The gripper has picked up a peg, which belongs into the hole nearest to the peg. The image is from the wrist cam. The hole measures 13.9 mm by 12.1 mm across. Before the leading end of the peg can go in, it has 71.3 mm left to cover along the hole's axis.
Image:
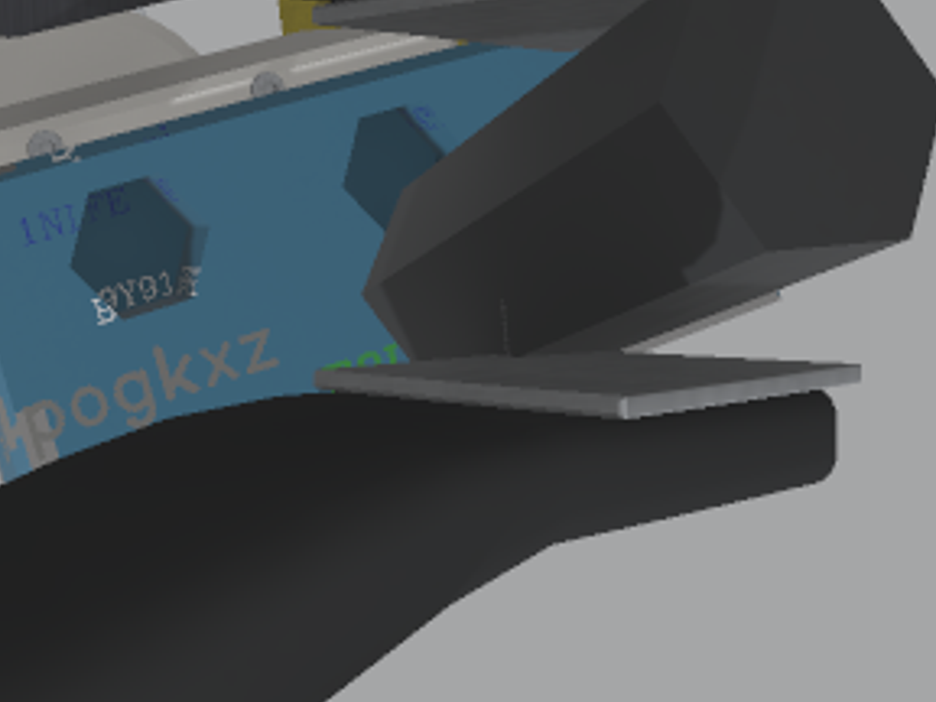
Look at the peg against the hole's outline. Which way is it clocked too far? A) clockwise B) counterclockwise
A

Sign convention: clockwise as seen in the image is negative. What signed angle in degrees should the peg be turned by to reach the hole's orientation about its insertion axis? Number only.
12.1

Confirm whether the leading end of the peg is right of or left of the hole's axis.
left

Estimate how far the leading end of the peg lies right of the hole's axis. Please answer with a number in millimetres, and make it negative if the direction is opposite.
-0.7

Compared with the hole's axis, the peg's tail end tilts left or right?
left

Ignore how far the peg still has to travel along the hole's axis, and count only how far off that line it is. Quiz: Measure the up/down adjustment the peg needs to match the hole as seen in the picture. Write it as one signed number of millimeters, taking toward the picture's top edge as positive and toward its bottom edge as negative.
+1.5 mm

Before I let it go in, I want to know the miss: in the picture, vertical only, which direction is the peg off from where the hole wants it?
Down

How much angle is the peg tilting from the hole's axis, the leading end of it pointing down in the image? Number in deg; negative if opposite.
+13.4

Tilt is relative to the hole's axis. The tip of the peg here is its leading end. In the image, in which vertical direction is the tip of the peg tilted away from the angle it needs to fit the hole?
Down
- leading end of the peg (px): [472, 285]
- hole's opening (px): [140, 246]
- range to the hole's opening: 14.9 cm
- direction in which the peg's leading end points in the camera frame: [-0.43, 0.24, 0.87]
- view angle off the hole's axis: 14.2°
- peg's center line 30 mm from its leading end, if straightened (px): [852, 307]
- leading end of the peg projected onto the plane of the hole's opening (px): [133, 263]
